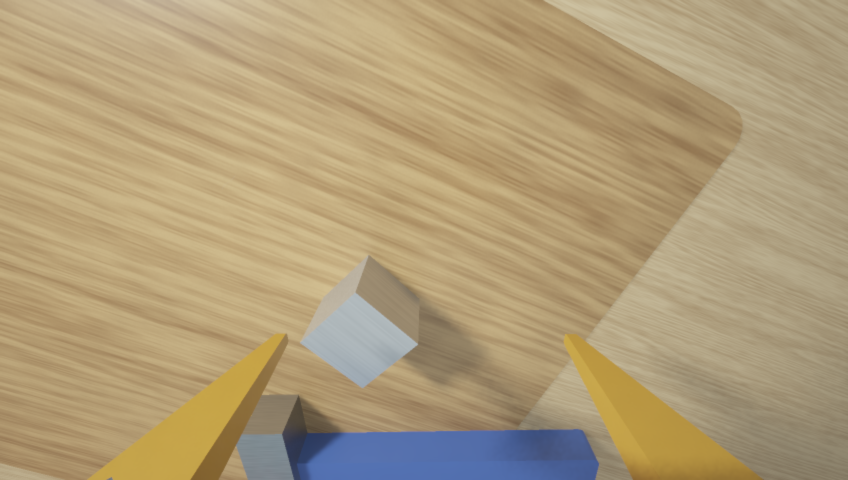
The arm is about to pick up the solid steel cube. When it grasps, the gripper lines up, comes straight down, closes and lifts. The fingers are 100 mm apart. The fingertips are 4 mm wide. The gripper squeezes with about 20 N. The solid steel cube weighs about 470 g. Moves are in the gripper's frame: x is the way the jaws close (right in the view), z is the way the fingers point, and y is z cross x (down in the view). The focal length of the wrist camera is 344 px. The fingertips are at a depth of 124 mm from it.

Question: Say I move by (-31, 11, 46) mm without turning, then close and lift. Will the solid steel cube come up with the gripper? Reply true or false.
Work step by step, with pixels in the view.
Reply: Open fingertips: (263, 296) and (464, 296)
Their height above the table: 22 mm
Way in: clear.
The fingers overlap it by 17 mm from their tips.
They meet a corner or a slope.
That's too steep for friction to hold.
Answer: false

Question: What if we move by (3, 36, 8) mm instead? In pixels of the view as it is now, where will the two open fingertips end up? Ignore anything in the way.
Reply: (314, 394) and (551, 395)

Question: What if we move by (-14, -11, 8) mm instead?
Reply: (253, 299) and (521, 299)

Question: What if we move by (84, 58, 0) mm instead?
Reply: (504, 449) and (740, 450)

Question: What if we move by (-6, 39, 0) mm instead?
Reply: (287, 414) and (534, 415)

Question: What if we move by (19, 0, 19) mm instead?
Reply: (352, 307) and (594, 308)
